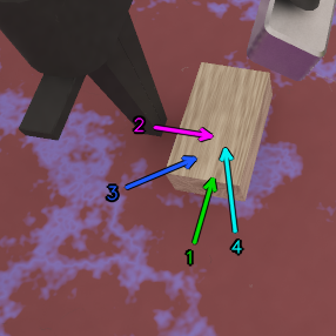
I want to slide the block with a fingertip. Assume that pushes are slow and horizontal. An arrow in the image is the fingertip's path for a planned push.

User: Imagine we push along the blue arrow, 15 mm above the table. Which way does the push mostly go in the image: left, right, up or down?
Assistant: right

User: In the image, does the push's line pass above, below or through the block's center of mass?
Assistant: Below it

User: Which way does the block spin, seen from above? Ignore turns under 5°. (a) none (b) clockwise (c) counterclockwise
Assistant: c
